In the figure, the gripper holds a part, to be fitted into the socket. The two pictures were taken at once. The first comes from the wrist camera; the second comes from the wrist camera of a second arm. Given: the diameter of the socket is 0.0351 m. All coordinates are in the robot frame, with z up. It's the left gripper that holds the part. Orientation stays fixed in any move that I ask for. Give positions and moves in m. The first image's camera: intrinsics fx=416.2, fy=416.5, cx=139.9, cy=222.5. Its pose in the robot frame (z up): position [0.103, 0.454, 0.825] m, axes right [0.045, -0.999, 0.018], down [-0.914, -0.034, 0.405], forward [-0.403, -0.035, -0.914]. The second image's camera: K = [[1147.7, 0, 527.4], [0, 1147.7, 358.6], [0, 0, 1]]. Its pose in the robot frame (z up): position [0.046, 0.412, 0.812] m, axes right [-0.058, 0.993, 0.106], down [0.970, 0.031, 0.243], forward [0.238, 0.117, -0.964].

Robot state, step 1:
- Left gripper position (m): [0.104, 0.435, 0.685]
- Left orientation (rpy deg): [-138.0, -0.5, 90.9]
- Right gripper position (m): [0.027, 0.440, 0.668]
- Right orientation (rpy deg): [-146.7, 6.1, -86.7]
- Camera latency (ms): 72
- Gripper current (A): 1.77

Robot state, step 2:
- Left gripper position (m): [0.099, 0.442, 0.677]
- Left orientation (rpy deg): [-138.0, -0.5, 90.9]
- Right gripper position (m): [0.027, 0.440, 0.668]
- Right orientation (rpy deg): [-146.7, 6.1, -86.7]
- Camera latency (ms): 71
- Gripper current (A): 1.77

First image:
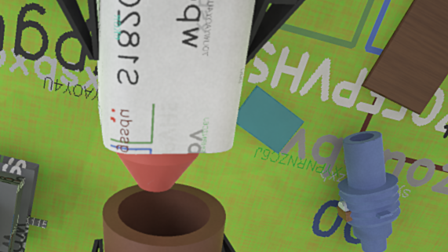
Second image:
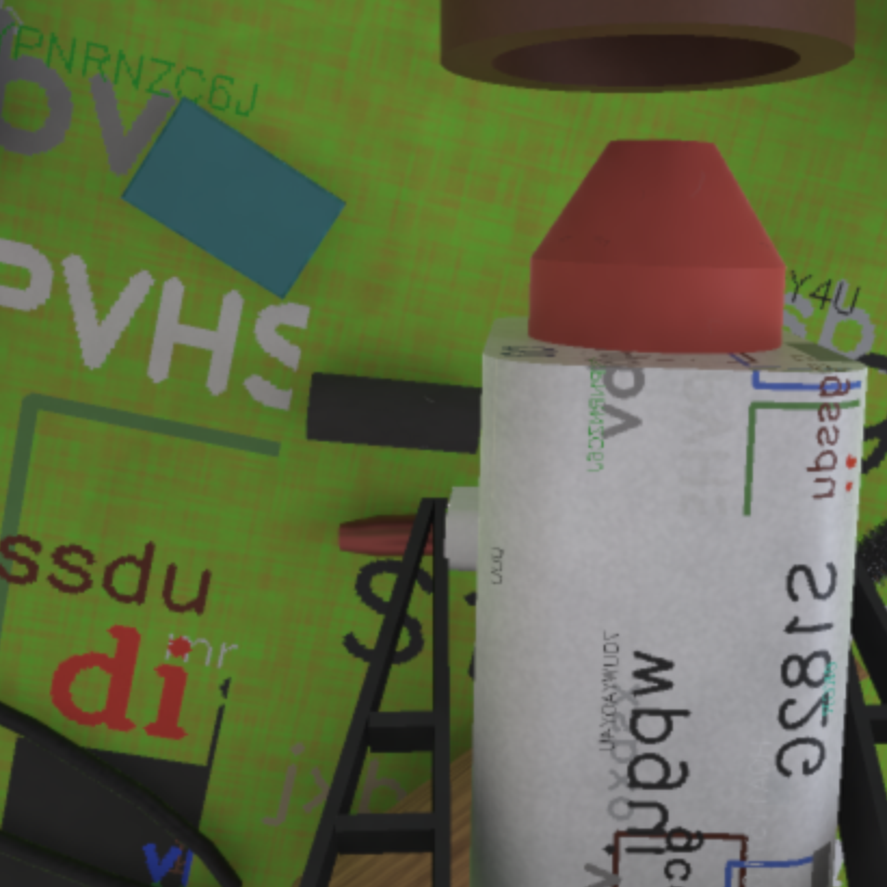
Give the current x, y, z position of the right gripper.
[0.027, 0.440, 0.668]
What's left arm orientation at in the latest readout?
[-138.0, -0.5, 90.9]
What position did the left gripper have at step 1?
[0.104, 0.435, 0.685]
